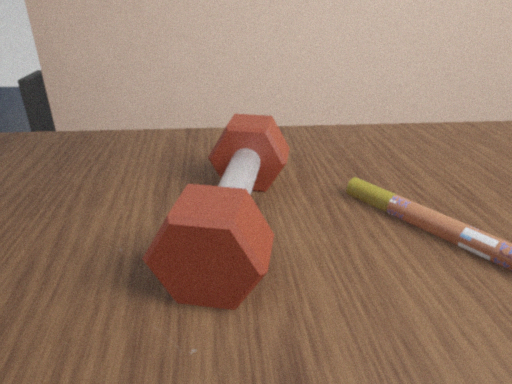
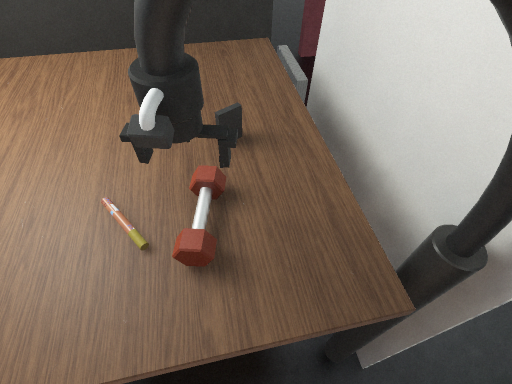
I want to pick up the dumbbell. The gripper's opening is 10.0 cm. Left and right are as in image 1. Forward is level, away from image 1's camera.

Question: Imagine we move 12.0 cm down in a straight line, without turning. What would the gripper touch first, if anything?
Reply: Nothing
